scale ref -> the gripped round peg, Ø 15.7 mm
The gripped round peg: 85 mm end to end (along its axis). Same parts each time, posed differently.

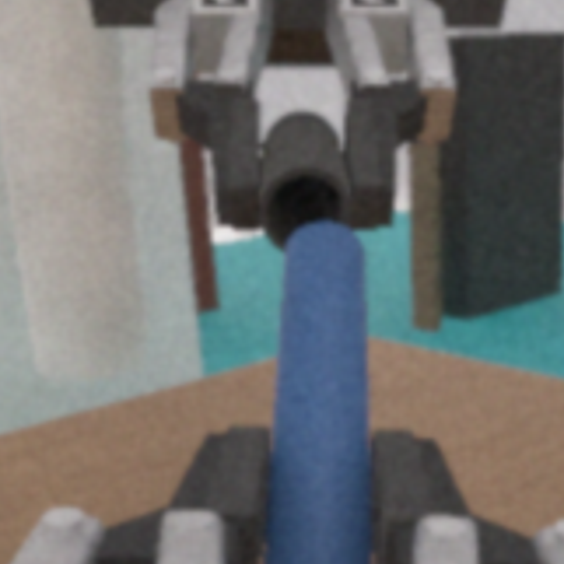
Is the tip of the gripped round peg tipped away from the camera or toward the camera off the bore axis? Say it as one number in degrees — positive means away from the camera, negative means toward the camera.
-15

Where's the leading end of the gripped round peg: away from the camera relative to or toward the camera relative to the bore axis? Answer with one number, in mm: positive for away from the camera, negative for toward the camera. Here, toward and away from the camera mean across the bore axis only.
+2.8

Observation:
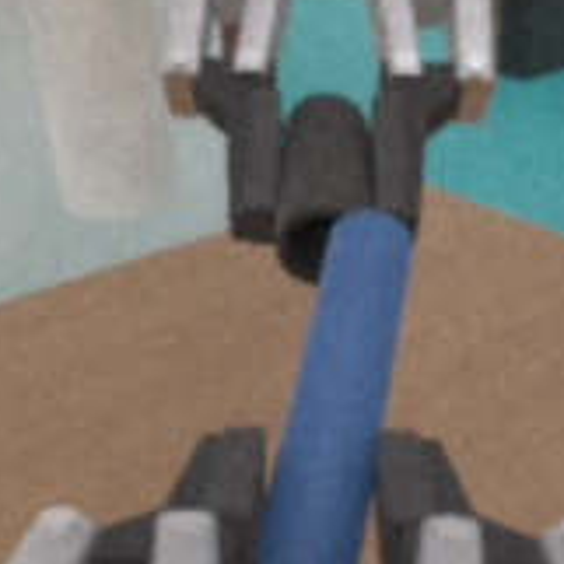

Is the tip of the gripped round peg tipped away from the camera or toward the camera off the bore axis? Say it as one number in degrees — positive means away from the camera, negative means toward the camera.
-4

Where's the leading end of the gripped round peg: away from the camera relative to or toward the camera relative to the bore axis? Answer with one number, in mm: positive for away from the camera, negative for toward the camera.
-4.9

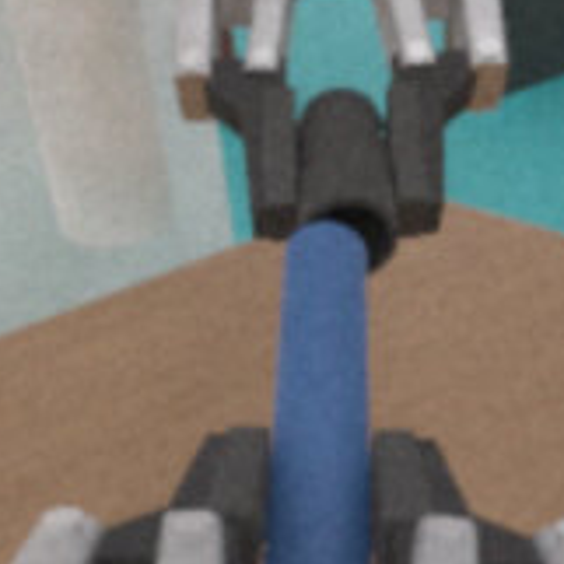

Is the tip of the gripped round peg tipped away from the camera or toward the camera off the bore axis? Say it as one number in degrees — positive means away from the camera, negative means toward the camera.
-2

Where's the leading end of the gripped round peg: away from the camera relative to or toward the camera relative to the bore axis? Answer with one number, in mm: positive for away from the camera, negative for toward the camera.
+0.7

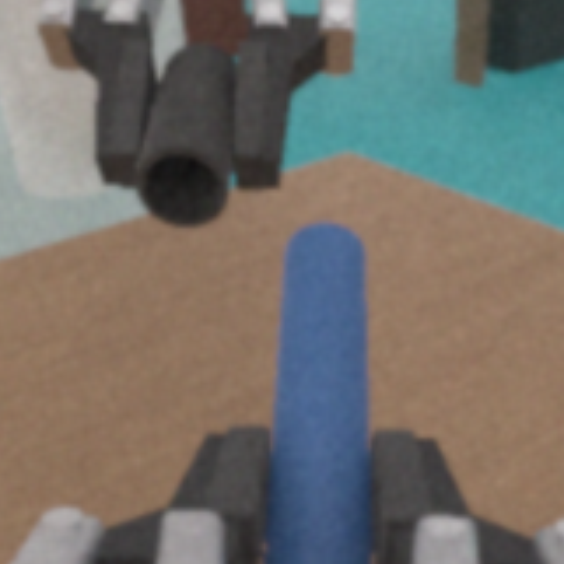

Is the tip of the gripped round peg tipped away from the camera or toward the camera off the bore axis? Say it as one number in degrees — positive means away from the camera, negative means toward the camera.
0

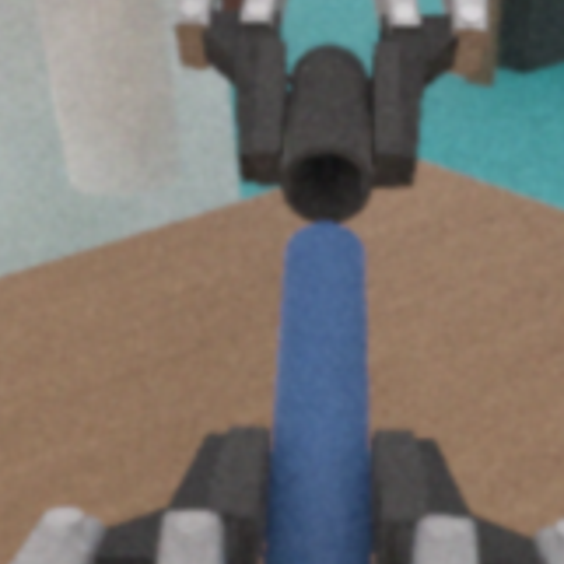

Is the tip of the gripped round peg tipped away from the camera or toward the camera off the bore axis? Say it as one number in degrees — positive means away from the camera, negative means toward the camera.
0

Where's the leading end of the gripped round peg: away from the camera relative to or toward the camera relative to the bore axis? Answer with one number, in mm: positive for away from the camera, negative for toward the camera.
0.0

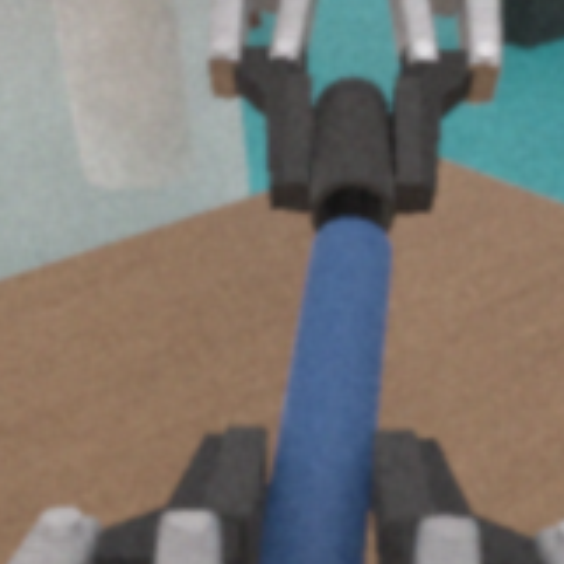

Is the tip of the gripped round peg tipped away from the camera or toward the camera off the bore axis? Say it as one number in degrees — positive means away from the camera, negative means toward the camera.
0

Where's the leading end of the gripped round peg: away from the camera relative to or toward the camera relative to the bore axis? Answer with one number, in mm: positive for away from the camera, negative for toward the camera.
-15.1

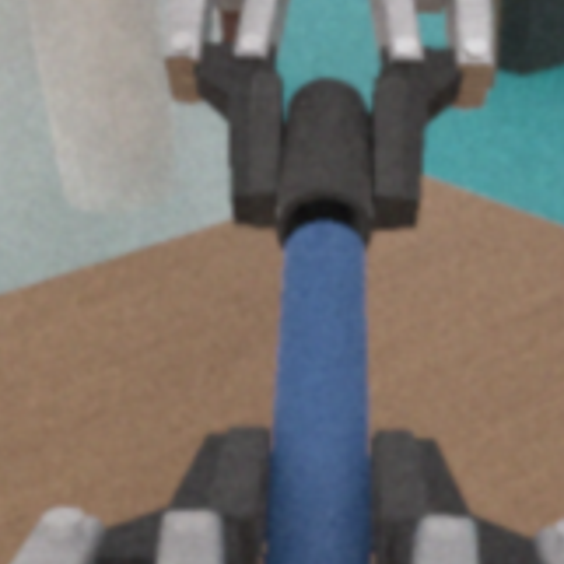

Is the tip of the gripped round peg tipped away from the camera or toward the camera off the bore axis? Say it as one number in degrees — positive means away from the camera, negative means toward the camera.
0

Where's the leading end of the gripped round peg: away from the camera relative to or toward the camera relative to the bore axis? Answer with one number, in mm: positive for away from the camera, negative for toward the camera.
-0.1

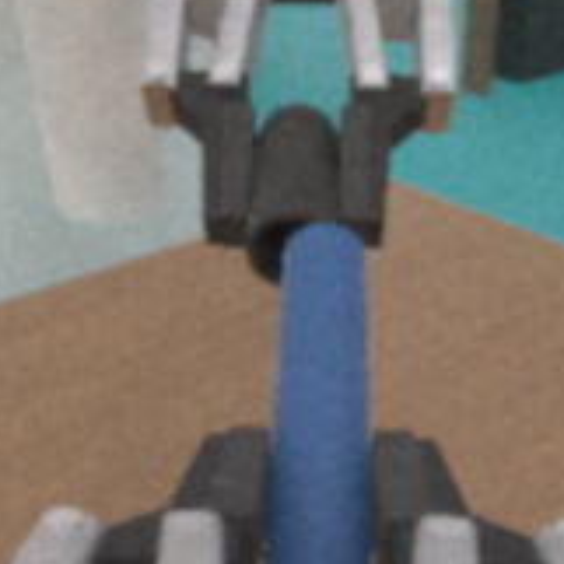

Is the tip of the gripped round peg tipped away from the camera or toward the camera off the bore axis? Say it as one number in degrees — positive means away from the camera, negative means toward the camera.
0

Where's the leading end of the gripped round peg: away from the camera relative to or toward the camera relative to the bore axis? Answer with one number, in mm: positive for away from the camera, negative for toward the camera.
-8.3
